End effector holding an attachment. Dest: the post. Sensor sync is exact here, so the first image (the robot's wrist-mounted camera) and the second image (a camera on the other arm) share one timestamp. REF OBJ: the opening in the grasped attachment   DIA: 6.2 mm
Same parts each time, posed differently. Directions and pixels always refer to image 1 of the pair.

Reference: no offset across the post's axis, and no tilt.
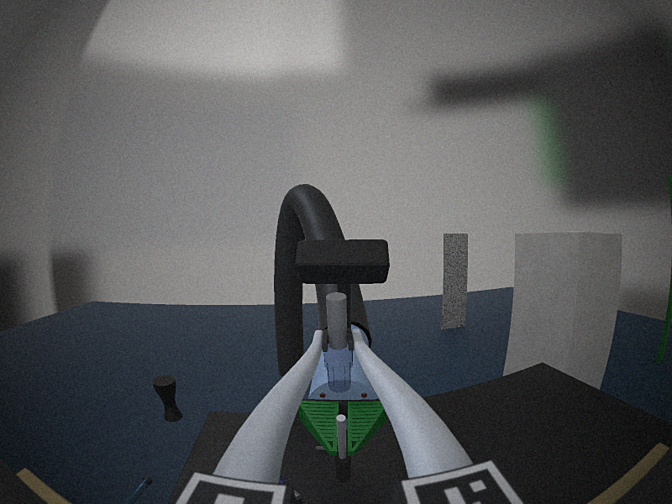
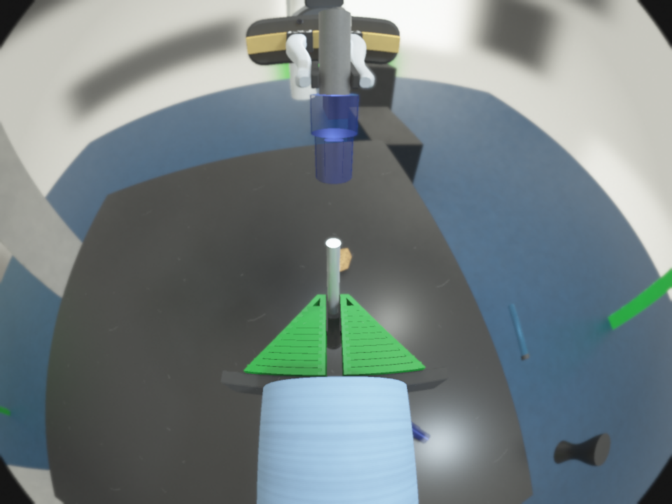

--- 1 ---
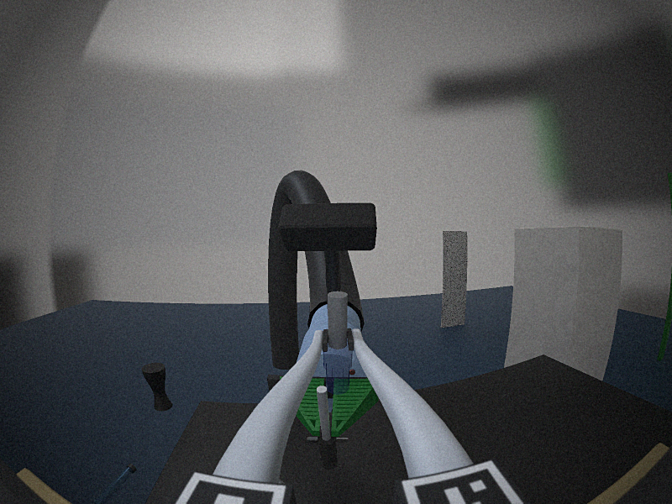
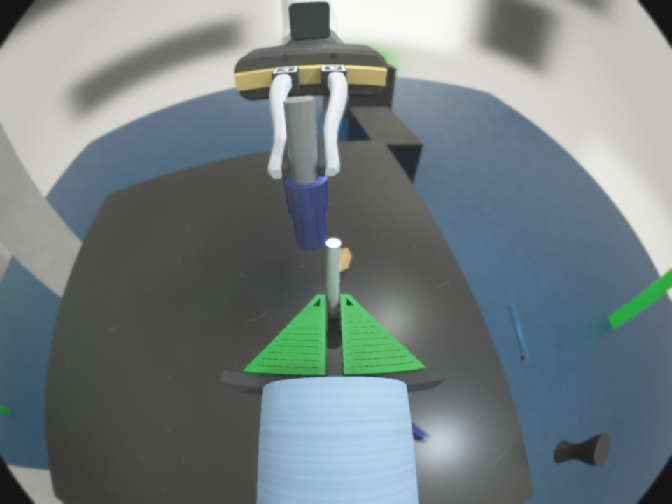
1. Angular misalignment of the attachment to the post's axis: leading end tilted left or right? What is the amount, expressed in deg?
left, 2°

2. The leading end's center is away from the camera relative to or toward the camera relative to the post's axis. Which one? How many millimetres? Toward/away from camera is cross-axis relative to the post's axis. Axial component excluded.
toward, 0.9 mm
